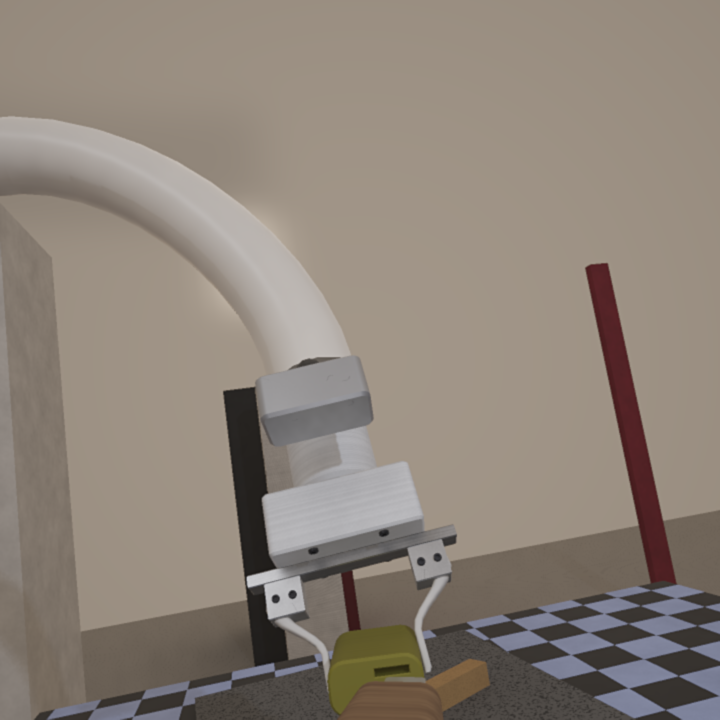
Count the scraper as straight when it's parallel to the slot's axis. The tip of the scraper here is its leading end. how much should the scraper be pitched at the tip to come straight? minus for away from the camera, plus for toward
+13°

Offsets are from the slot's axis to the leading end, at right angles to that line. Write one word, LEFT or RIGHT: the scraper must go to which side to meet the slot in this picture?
LEFT

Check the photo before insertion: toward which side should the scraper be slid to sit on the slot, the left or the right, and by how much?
The left, 5 mm

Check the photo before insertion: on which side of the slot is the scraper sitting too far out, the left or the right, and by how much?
The right, 5 mm

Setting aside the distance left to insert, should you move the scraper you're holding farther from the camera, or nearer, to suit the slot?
Farther

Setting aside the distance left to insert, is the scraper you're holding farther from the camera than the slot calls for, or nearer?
Nearer

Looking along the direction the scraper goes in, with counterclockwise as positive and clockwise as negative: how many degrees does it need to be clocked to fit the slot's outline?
7°

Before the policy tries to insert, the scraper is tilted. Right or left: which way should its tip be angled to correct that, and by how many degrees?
Left, 3 degrees

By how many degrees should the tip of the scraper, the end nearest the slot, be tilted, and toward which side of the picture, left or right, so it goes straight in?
3° to the left

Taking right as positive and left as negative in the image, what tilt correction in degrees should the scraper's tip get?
-3°
